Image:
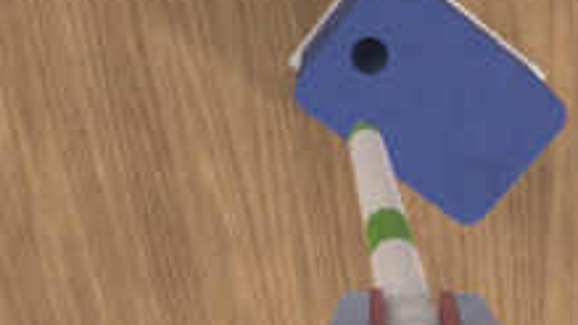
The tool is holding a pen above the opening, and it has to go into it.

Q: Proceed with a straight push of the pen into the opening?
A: Not yet. Tilt the pen's back end 2° to the left, pivoting on its leading end. Shift the pen 3.1 mm to the right and 8.3 mm toward the top of the picture. Then push it straight in.
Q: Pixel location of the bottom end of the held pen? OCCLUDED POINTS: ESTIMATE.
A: [360, 119]
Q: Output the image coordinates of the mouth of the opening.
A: [369, 55]
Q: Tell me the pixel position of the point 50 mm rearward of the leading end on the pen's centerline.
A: [377, 190]
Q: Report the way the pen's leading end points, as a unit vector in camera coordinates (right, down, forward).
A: [-0.04, -0.46, 0.89]
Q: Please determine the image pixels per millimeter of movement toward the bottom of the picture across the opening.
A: 3.6
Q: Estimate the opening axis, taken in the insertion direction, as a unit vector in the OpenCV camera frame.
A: [0.00, -0.47, 0.88]
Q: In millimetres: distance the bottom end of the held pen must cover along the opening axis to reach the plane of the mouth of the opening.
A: Hard to tell when looking along the axis: probably 24 to 49 mm. A look from the side would settle it.
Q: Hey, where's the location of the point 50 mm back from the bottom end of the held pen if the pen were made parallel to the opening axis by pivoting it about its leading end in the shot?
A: [366, 192]
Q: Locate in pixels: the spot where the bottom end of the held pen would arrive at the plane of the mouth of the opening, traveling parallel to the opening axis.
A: [357, 85]
